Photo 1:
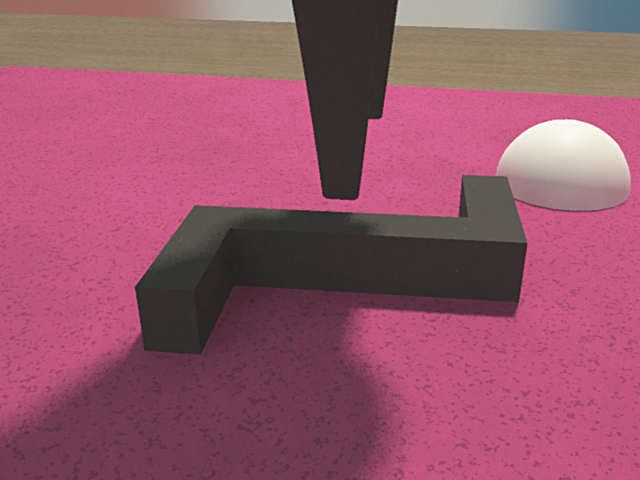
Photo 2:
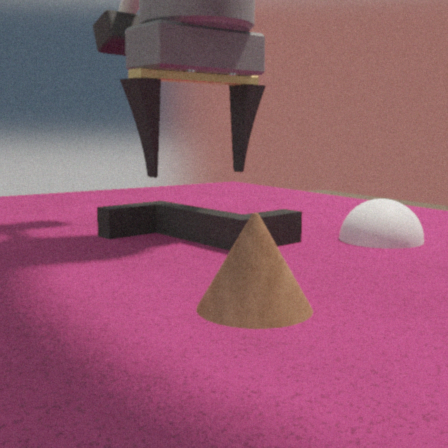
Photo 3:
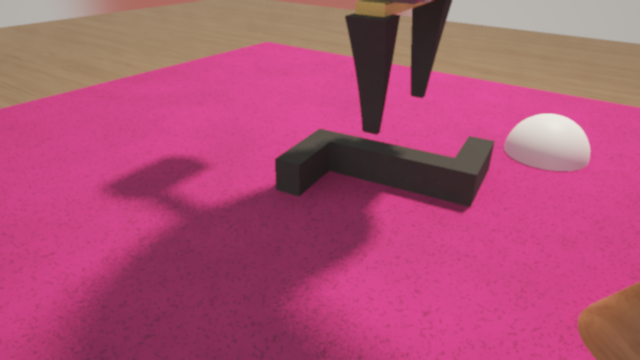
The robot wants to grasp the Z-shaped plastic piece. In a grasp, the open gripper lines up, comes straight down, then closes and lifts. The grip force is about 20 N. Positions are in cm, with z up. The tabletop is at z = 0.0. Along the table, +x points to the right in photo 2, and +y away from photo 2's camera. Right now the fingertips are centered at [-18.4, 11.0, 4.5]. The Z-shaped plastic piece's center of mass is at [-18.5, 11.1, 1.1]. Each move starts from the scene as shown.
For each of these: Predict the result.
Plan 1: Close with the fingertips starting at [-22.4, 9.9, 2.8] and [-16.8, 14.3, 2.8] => The fingers miss it, and close on air.
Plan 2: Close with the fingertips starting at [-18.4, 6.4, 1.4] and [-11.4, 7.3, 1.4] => It slips out as the fingers close.
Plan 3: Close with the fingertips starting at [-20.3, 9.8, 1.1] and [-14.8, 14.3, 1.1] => It's held firmly, and lifts cleanly.
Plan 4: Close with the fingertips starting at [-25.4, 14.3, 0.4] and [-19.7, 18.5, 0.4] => The fingers miss it, and close on air.
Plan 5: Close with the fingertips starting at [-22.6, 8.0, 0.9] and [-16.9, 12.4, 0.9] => It's held firmly, and lifts cleanly.
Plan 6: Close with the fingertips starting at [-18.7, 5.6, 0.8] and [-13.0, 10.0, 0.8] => A finger hits the Z-shaped plastic piece on the way in.
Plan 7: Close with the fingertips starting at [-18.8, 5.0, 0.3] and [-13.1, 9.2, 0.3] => A finger hits the Z-shaped plastic piece on the way in.
